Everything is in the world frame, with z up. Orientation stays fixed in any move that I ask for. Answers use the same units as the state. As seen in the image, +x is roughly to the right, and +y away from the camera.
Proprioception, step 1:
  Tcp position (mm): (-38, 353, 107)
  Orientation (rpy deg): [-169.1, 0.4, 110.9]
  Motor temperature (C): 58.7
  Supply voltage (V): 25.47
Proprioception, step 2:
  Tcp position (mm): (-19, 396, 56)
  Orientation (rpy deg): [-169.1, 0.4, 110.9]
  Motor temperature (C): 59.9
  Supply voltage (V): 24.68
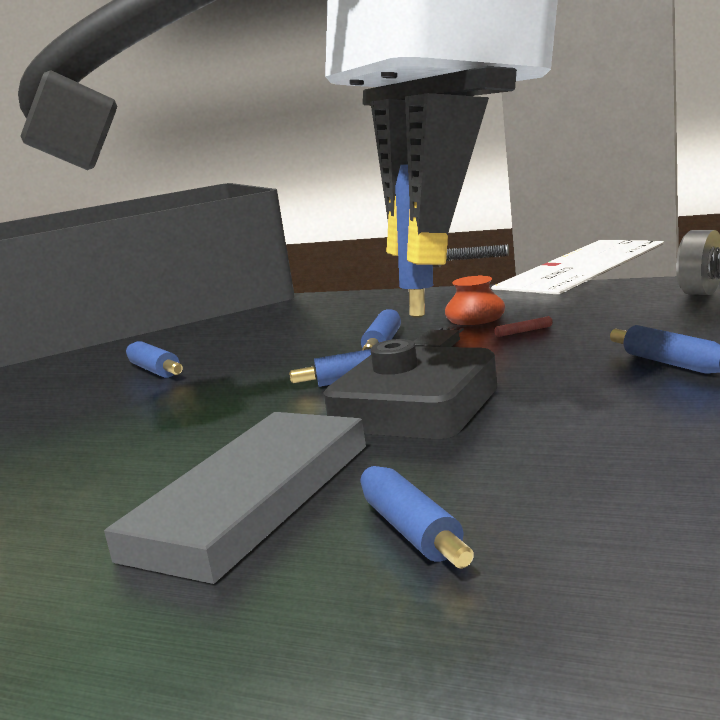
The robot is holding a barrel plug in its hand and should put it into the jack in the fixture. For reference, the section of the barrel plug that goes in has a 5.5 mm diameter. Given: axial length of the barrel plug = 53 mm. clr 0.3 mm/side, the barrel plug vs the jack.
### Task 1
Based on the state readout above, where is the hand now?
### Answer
(-19, 396, 56)
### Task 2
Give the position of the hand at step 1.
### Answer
(-38, 353, 107)
